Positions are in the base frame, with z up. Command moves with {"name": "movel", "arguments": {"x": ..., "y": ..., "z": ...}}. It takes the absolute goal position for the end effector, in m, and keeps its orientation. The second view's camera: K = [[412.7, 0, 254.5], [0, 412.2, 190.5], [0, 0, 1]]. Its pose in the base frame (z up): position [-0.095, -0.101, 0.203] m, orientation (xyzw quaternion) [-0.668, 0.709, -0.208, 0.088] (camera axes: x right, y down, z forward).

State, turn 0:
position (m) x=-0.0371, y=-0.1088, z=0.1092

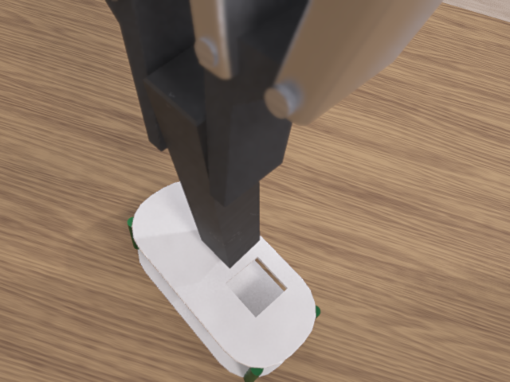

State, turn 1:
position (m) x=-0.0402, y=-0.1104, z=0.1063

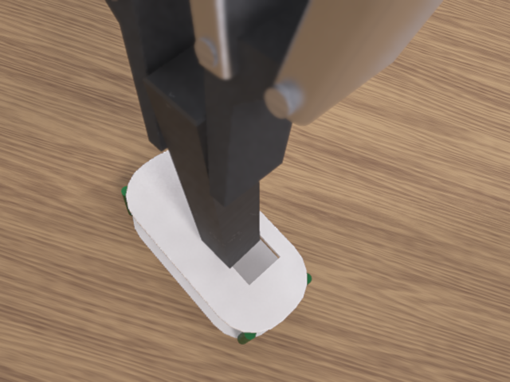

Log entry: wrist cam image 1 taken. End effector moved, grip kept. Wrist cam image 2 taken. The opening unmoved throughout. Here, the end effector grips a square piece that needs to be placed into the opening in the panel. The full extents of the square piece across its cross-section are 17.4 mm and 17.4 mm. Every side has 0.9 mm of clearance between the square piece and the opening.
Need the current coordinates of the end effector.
x=-0.0402, y=-0.1104, z=0.1063
